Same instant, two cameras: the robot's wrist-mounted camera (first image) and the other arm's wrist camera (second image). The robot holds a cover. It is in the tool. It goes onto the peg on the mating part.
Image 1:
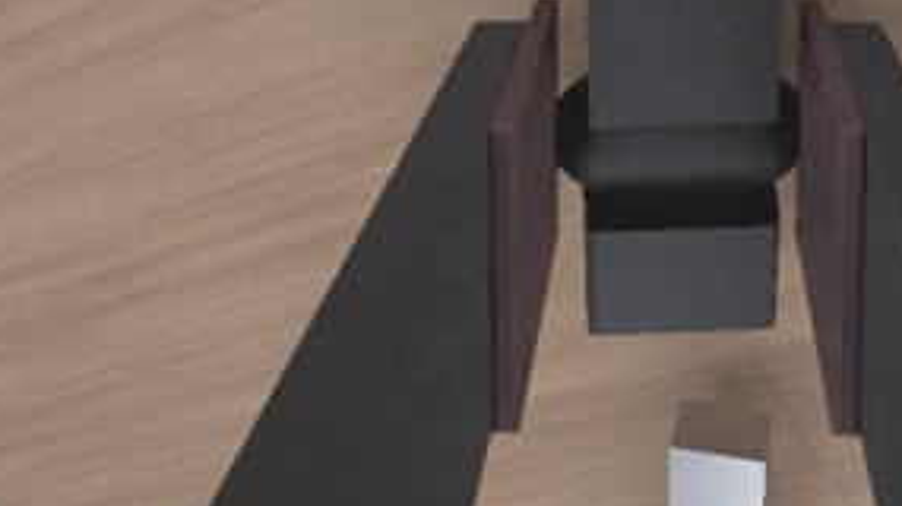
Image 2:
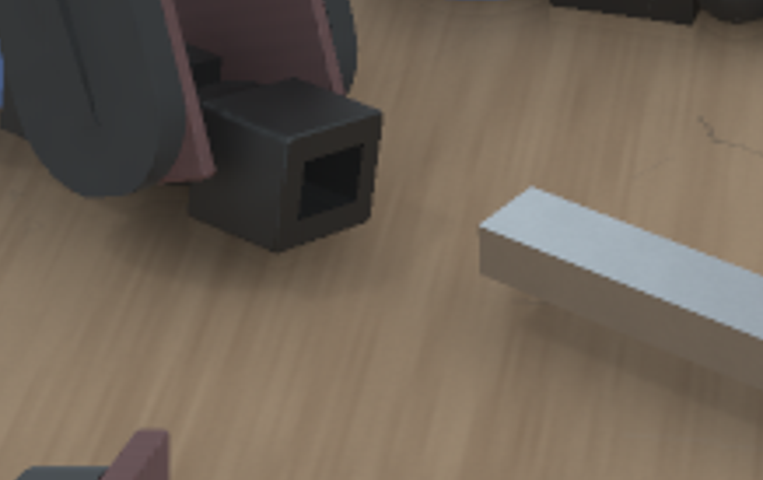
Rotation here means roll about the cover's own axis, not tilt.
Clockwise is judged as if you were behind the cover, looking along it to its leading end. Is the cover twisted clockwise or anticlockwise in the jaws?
Anticlockwise

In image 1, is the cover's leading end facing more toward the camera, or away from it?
Away

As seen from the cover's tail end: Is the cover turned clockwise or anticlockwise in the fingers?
Anticlockwise

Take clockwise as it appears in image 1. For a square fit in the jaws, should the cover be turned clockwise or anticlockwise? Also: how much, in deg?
4° clockwise
